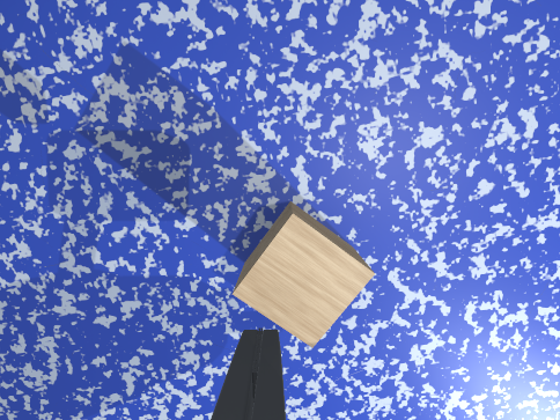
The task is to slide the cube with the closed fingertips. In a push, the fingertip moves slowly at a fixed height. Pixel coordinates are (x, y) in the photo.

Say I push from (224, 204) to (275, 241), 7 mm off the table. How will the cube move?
It slides along with almost no turn.
